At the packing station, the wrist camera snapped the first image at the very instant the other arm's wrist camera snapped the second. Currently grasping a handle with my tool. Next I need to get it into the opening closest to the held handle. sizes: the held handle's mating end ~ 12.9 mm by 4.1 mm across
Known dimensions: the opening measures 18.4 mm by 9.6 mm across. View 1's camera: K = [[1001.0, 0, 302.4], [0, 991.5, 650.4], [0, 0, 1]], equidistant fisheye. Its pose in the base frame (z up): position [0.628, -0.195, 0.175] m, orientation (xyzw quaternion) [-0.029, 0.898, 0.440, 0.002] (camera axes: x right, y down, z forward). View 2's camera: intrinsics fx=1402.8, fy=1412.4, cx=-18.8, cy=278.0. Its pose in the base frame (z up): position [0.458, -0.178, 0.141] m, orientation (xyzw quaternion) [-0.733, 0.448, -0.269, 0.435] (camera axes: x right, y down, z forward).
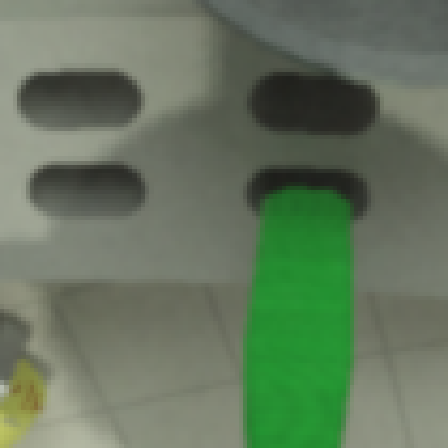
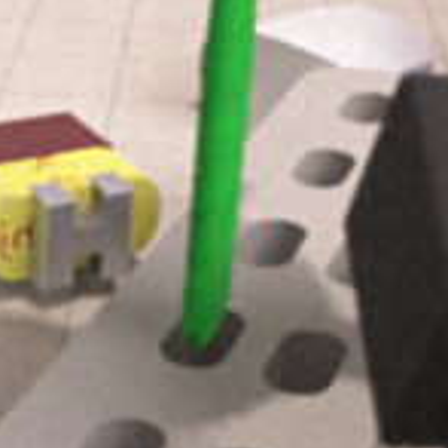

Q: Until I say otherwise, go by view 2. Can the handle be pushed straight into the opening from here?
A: Yes. It's lined up and straight, so guide it straight in.
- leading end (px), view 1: x=308, y=196
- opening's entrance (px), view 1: x=308, y=196
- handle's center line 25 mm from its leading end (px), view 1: x=303, y=279
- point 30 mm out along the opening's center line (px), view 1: x=301, y=298
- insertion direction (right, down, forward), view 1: [0.03, -0.79, 0.61]
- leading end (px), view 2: x=203, y=335
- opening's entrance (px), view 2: x=203, y=335
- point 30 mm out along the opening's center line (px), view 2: x=221, y=142
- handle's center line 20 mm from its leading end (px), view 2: x=215, y=208
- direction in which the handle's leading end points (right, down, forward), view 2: [0.00, 0.88, 0.48]
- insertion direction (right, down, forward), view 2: [0.00, 0.88, 0.48]
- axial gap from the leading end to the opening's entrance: 0.1 mm
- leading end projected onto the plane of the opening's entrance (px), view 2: x=203, y=335
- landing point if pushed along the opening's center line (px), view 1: x=308, y=196

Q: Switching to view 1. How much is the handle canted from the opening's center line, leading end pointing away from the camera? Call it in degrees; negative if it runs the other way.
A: 0

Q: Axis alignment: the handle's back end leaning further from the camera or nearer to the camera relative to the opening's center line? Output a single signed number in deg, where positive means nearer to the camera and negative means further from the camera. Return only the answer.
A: 0
